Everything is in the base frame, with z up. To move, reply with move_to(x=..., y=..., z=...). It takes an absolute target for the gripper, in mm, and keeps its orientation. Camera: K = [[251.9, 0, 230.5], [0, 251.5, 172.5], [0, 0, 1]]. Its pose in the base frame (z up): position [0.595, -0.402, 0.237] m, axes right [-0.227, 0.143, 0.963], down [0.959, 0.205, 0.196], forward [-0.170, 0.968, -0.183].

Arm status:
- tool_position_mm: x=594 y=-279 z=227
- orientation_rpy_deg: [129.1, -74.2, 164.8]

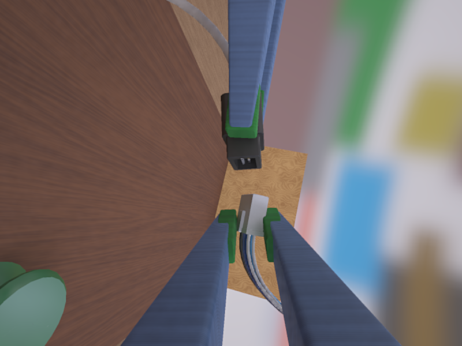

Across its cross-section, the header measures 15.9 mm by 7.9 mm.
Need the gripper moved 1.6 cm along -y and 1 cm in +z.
move_to(x=594, y=-295, z=237)
